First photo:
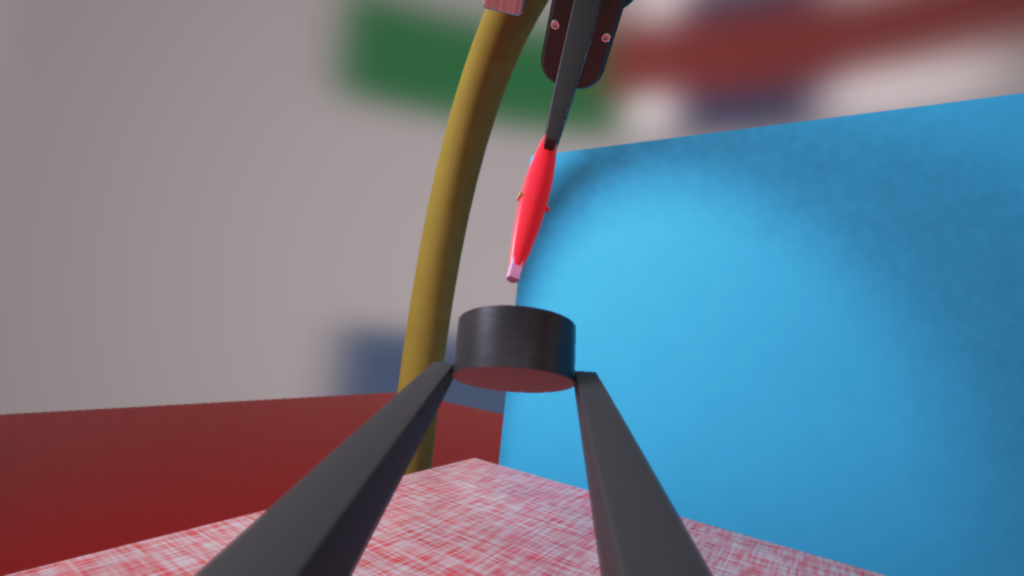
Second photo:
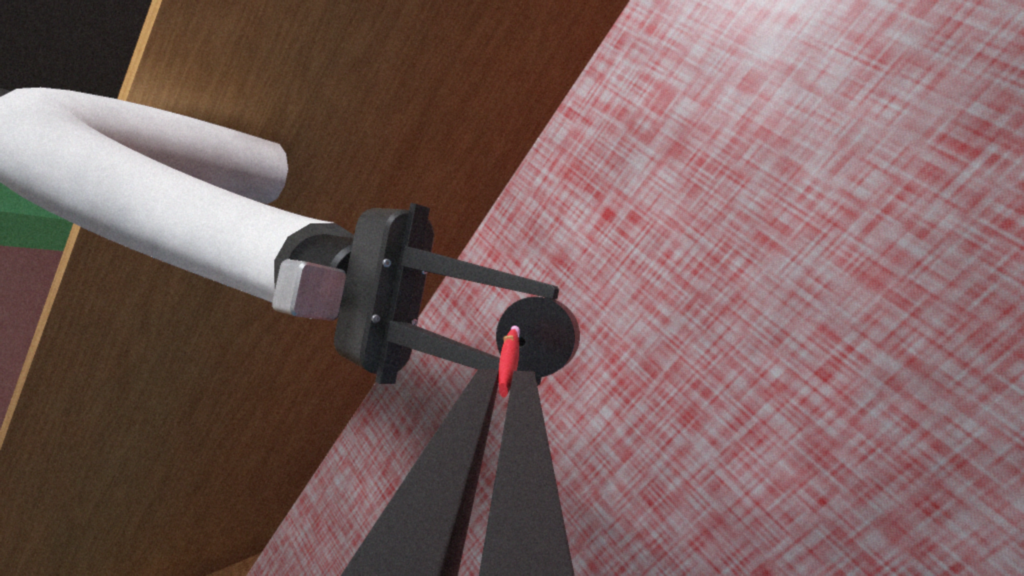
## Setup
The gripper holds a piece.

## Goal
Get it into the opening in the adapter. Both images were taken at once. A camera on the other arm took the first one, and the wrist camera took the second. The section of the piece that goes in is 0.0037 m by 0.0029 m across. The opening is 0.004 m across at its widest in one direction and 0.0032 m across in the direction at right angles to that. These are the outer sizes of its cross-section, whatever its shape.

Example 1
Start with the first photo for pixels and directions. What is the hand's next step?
Tilt the piece's tail end 8 deg left and 14 deg towards the camera, pivoting on its tip. Roll it 19 deg clockwise, as seen from its tail end. Shift the piece 5 mm right. Then slide it straight in.
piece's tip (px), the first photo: [512, 279]
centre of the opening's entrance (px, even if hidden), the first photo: [528, 320]
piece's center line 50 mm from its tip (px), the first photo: [543, 165]
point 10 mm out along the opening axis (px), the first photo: [530, 286]
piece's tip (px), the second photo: [515, 330]
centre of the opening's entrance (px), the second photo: [520, 342]
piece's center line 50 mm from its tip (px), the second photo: [507, 368]
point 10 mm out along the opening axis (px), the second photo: [514, 343]
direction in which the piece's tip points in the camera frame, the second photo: [0.05, -0.14, 0.99]
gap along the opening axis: 12 mm
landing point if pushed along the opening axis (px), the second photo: [522, 329]
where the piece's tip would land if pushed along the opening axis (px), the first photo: [509, 318]

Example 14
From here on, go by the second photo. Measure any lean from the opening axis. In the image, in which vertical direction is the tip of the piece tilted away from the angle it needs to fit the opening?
Up

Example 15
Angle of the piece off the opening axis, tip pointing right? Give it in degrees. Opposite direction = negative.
-12

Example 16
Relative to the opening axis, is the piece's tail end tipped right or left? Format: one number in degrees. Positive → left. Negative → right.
-12
